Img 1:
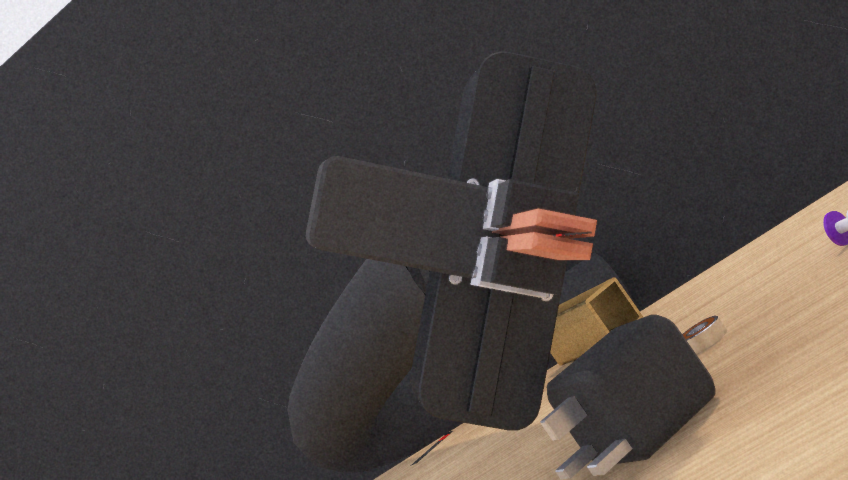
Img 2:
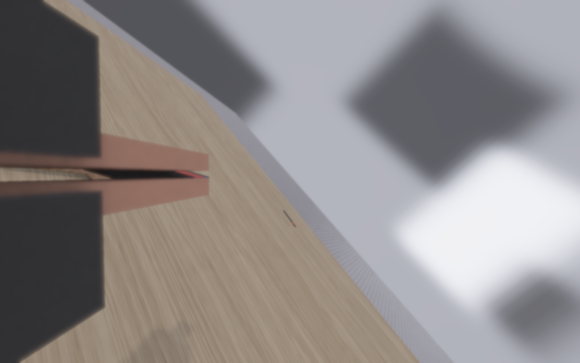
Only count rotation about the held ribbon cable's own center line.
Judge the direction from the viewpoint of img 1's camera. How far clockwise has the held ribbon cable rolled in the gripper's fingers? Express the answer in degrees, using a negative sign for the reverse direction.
-15
